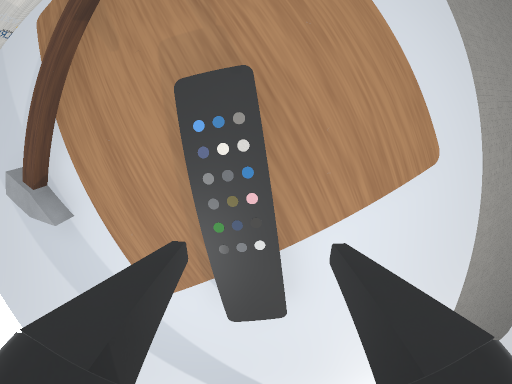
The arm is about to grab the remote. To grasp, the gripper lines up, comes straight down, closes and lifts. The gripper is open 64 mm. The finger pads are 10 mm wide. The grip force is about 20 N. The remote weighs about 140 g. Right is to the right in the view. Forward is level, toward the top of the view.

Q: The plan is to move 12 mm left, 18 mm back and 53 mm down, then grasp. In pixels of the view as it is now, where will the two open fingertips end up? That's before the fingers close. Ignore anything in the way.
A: (196, 234) and (288, 237)

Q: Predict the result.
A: It's held firmly, and lifts cleanly.

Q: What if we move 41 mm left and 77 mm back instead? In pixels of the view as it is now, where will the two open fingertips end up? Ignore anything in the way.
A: (150, 340) and (243, 353)

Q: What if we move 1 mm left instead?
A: (185, 250) and (329, 252)

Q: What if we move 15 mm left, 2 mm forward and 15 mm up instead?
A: (141, 261) and (303, 270)

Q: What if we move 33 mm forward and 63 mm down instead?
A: (212, 160) and (307, 161)

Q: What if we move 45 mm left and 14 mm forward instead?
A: (103, 217) and (227, 224)

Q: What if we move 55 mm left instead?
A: (95, 240) and (206, 252)

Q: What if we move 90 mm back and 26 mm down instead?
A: (216, 333) and (300, 334)
